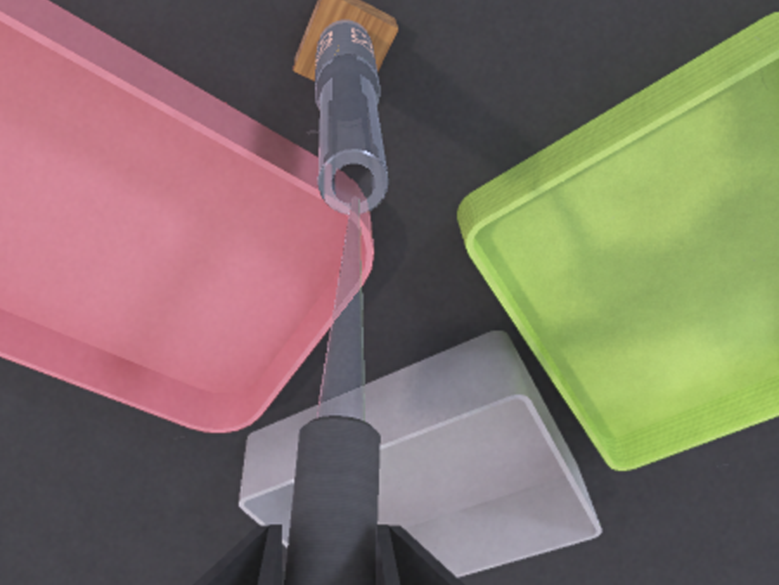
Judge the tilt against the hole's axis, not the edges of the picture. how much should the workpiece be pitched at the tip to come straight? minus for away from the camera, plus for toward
-19°
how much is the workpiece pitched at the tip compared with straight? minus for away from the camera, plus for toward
+19°
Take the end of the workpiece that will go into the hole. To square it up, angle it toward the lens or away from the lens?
Away from the lens
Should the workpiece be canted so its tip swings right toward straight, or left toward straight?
Left
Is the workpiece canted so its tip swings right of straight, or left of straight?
Right
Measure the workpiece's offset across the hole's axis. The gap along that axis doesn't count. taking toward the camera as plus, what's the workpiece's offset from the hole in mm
+2 mm
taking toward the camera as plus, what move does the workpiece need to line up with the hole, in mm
-2 mm
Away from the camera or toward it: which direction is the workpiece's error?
Toward the camera.
